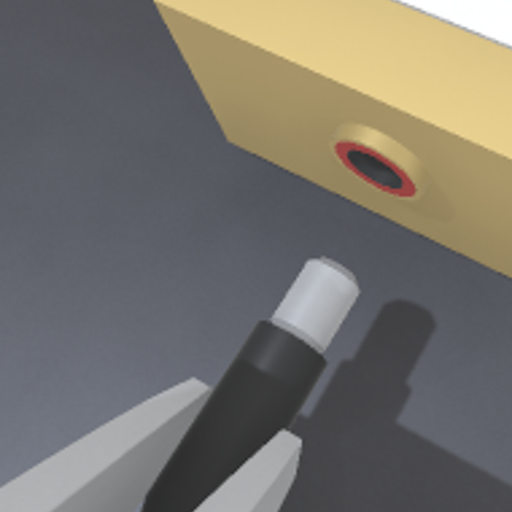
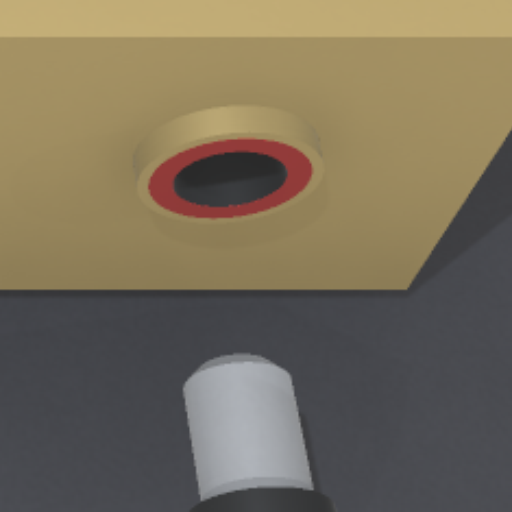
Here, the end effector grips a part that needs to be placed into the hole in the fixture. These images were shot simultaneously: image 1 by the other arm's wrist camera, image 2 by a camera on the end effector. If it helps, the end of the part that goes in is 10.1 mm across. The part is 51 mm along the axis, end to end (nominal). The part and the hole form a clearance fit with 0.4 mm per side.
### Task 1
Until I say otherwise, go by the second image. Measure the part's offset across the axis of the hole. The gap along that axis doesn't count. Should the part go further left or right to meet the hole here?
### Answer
right

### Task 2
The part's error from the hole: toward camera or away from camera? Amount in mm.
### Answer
Away from camera, 10 mm.
